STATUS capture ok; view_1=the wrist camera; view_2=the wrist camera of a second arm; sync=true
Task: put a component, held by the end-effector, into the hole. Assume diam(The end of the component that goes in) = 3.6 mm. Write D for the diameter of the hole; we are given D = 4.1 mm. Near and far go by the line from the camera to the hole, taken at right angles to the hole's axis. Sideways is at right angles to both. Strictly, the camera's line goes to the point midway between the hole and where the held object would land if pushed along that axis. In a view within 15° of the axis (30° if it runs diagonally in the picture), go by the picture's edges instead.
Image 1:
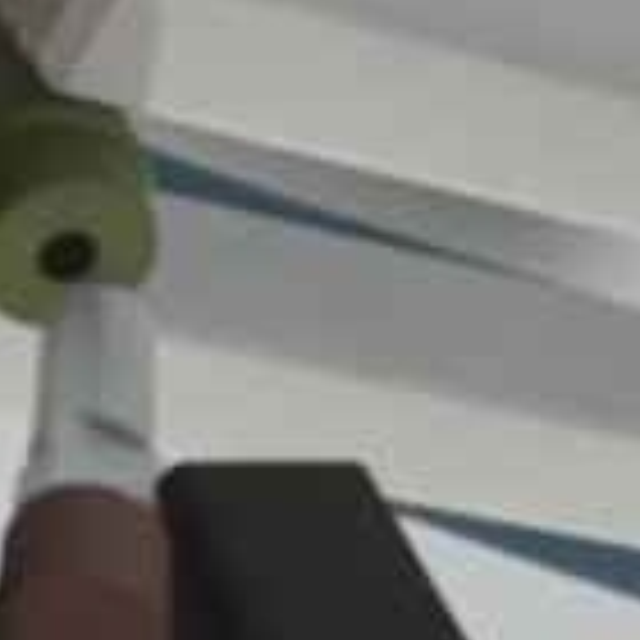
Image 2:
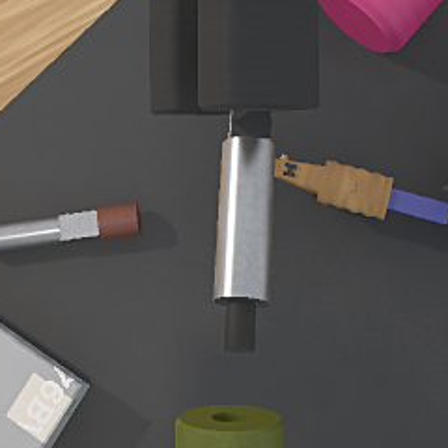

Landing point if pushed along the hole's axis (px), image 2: [239, 416]
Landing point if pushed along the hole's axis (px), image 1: [71, 241]
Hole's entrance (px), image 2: [229, 417]
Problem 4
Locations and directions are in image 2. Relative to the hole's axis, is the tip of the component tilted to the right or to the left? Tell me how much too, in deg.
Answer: Left, 4 degrees
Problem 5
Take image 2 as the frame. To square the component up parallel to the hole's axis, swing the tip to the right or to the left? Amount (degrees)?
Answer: Right, 4 degrees
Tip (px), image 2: [239, 350]
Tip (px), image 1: [99, 301]
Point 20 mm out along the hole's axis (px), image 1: [152, 440]
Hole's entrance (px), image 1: [67, 257]
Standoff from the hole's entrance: 7 mm
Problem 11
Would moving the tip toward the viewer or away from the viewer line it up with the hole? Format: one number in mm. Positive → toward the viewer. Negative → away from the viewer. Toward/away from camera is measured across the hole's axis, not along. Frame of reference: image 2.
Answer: 0
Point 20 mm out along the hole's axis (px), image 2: [227, 234]
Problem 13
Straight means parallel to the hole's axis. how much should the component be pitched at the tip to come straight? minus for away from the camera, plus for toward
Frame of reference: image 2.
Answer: -20°
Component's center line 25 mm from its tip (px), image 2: [249, 141]
